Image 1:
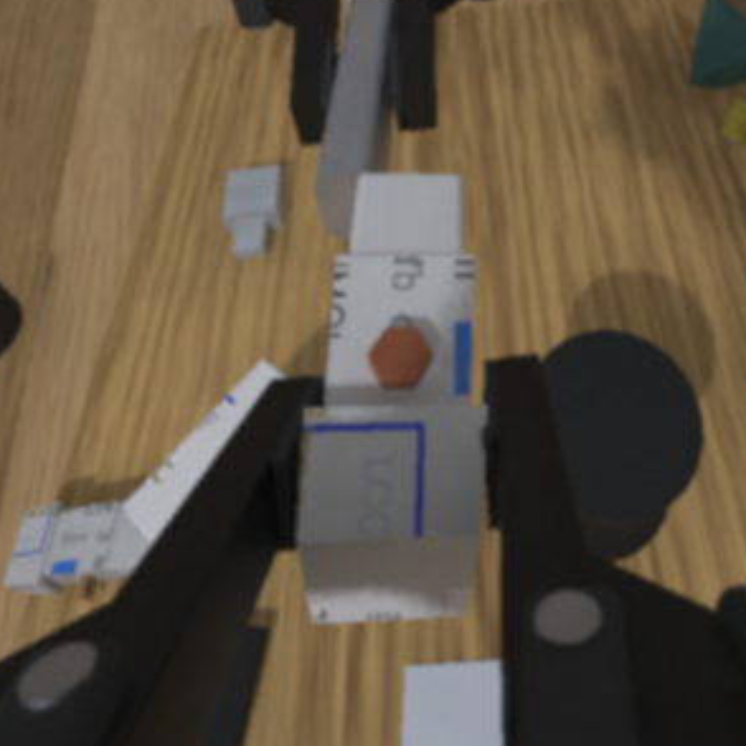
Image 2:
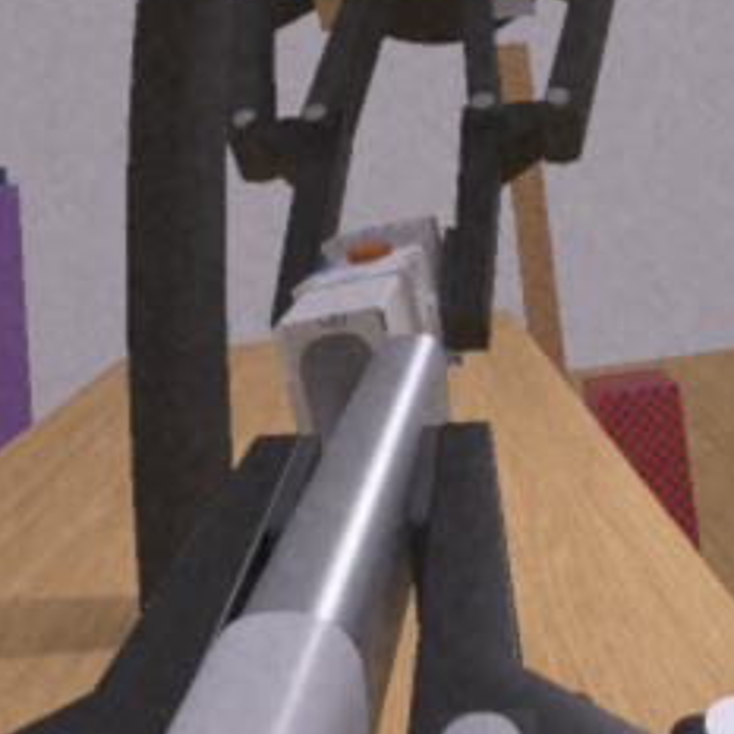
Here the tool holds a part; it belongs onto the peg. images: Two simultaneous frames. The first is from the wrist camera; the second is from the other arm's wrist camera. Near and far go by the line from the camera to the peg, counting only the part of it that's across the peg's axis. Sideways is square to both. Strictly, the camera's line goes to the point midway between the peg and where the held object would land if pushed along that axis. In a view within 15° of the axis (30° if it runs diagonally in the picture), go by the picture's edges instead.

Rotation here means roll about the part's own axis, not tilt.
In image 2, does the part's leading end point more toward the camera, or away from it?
Toward
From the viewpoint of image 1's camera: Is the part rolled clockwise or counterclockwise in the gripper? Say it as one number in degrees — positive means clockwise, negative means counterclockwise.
+8
